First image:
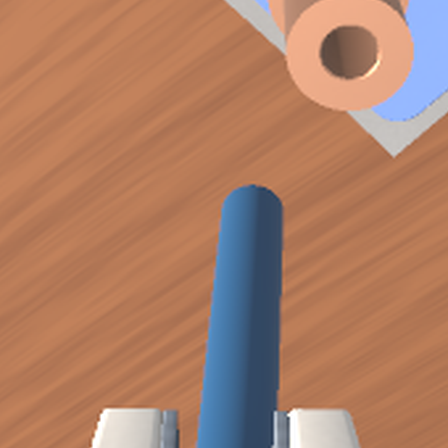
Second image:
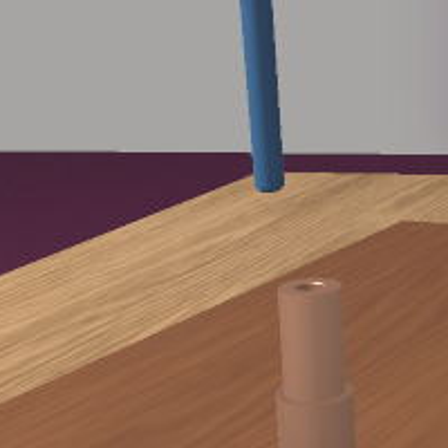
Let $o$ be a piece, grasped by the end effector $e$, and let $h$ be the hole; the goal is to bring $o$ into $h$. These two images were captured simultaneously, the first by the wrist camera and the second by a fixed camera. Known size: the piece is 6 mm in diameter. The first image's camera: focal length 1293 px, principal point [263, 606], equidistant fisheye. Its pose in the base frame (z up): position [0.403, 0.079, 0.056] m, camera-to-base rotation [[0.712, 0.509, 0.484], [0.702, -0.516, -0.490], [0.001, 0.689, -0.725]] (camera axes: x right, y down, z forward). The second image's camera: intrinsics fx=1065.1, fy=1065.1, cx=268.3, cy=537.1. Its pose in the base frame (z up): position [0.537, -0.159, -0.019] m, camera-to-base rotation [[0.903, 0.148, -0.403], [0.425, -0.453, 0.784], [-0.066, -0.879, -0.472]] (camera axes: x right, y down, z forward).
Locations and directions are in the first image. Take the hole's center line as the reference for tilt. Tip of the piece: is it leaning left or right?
Right.
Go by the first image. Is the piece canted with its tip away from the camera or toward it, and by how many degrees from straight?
Tip toward the camera, 2°
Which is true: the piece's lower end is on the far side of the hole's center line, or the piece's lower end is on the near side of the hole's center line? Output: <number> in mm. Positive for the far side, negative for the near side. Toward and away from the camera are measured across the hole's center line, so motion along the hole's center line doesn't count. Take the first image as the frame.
7.3
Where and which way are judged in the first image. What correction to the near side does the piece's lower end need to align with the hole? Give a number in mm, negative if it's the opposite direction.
7.3
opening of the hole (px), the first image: [350, 53]
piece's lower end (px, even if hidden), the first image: [253, 207]
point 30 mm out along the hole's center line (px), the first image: [369, 161]
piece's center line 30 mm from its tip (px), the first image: [240, 389]
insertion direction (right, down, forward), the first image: [0.00, -0.69, 0.72]
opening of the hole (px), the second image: [309, 286]
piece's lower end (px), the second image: [270, 190]
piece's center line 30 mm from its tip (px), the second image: [257, 24]
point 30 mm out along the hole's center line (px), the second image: [302, 141]
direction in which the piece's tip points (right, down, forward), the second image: [0.08, 0.85, 0.51]
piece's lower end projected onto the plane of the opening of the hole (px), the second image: [277, 303]
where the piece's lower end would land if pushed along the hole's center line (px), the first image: [254, 120]
